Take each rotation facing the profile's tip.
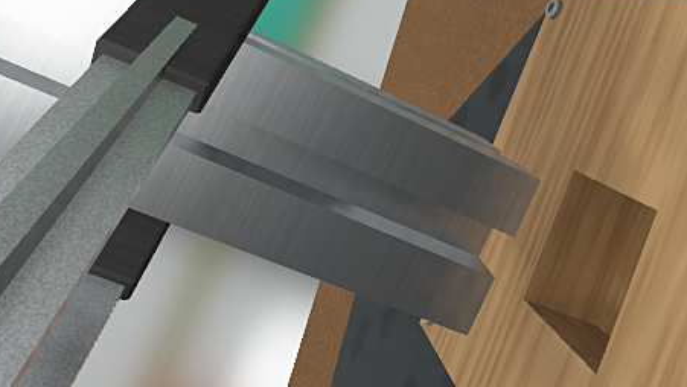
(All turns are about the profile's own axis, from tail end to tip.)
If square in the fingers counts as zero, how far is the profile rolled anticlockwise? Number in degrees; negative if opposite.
-31.3
